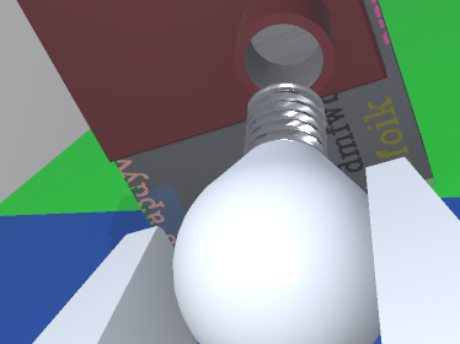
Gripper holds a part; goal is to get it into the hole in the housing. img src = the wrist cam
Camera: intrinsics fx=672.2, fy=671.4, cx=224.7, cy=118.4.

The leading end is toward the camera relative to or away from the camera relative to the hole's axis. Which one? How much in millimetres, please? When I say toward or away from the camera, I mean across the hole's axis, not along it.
Away, 3.3 mm

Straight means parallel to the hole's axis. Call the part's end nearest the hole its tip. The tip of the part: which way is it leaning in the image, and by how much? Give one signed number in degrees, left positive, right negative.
2°

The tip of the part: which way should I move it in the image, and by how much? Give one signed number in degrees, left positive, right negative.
-2°

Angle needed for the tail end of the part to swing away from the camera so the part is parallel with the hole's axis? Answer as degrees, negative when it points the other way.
-15

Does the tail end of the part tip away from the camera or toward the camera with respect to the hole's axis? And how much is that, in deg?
Away, 15°

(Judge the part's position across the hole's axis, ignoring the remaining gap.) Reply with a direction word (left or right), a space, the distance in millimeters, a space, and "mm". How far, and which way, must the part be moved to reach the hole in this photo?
left 1.0 mm
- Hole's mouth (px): (283, 60)
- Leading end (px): (286, 109)
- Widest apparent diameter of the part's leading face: 77 px
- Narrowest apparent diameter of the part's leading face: 55 px
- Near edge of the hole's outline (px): (285, 24)
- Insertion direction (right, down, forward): [0.11, -0.50, 0.86]
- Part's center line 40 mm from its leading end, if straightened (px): (277, 265)
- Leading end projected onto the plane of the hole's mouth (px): (288, 76)
